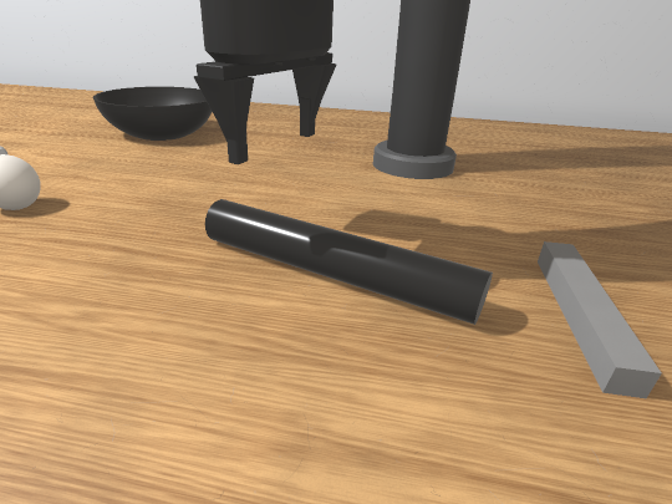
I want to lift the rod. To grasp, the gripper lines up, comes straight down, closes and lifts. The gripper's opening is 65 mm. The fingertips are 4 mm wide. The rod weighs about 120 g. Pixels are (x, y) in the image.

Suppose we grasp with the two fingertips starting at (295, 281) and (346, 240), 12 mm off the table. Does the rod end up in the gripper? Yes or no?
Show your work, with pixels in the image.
Way in: clear.
The fingers overlap it by 18 mm from their tips.
Width at the pads: 29 mm
Once gripped, the pads press on it head-on.
Weight: about 120 g
Center of mass: (333, 254), 5 mm horizontally from the middle of where it's gripped
The pads can hold that.
Answer: Yes
